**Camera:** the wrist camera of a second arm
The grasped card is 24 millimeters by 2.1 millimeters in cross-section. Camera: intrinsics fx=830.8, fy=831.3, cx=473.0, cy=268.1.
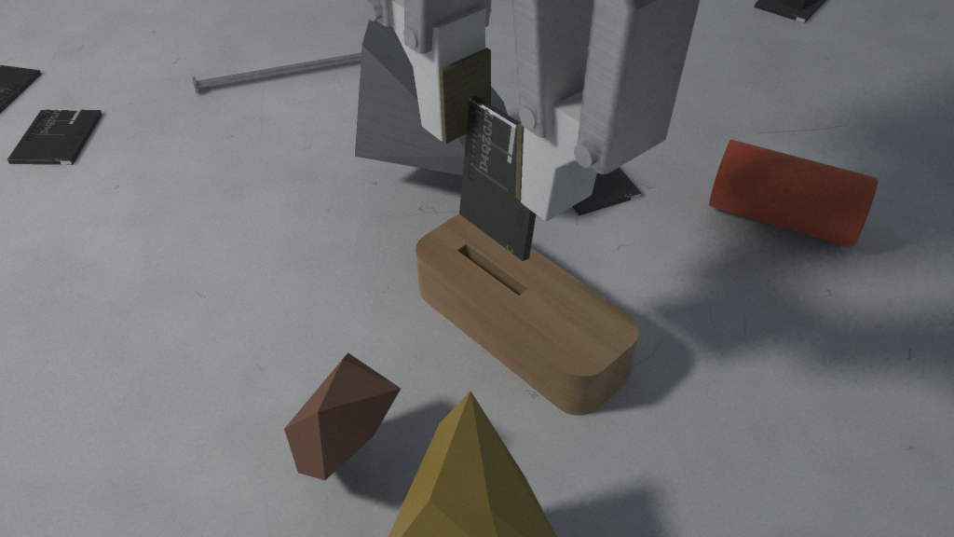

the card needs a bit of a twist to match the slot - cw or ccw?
ccw

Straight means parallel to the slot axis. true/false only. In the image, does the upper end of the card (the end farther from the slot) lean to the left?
false

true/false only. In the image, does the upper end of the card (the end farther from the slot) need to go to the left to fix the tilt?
true

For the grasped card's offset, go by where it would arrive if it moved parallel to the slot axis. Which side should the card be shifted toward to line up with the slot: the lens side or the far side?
the far side

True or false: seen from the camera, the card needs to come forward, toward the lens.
False

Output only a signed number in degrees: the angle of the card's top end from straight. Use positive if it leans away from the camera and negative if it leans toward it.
9

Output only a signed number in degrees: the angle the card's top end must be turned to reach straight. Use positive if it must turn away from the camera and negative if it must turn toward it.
-9

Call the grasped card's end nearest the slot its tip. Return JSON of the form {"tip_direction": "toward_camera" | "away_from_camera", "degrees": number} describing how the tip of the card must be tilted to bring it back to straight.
{"tip_direction": "away_from_camera", "degrees": 9}
